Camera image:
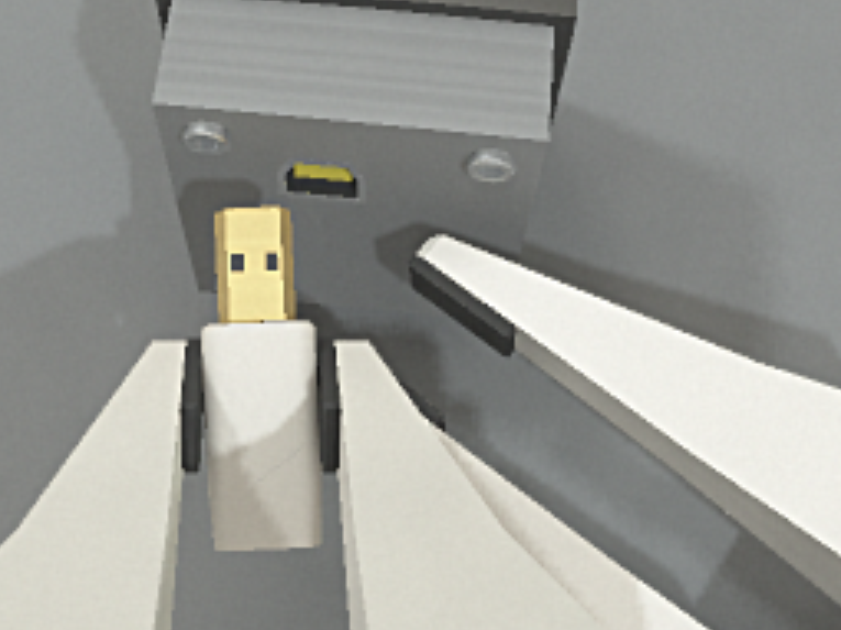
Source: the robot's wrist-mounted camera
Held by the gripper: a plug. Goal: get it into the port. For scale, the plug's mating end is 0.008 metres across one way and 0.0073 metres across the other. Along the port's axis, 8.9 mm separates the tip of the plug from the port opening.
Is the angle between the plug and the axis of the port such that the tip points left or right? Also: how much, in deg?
11° left
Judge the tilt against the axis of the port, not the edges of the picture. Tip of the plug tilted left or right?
Left
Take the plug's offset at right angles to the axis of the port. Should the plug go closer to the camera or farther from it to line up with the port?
Farther
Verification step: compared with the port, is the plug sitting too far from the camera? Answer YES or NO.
NO
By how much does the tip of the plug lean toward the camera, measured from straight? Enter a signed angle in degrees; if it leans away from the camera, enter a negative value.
16°
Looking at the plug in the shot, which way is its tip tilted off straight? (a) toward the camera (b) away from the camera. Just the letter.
a
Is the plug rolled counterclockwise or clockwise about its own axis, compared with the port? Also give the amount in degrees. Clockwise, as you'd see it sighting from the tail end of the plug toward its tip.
4° clockwise
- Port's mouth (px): (321, 180)
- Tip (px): (252, 212)
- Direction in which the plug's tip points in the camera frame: [-0.05, -0.99, 0.12]
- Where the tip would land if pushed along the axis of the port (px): (263, 137)
